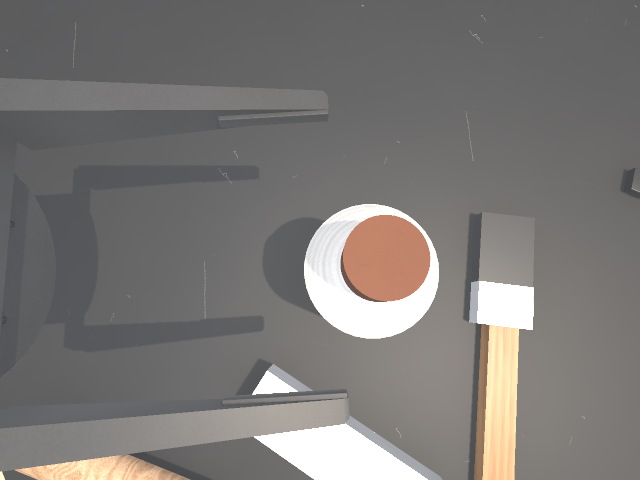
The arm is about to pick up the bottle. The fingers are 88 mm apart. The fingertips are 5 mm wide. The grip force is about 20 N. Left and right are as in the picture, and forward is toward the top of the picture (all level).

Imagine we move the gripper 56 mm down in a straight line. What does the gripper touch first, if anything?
Nothing
